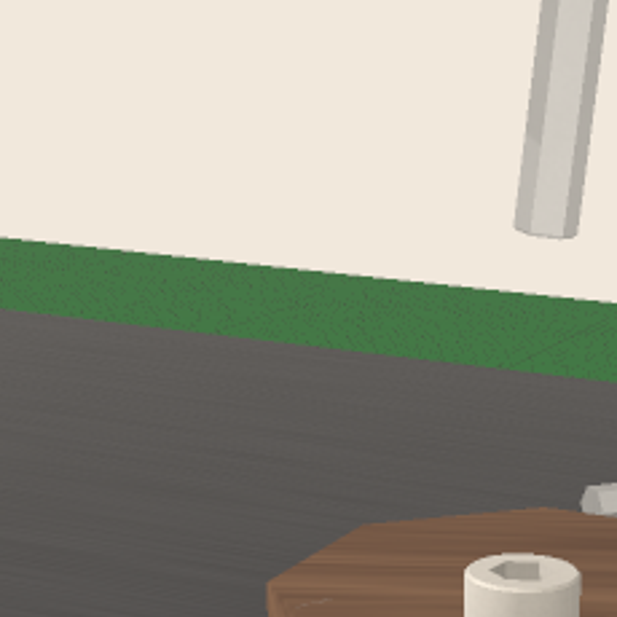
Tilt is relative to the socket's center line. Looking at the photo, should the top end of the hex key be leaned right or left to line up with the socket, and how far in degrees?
Left, 5°
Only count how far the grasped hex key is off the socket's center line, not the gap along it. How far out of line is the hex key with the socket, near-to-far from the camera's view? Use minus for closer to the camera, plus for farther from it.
+9 mm
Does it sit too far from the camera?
Yes.
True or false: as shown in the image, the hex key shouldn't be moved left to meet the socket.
False
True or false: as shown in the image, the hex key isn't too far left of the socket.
True
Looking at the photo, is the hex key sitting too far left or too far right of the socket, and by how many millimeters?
Too far right, 1 mm
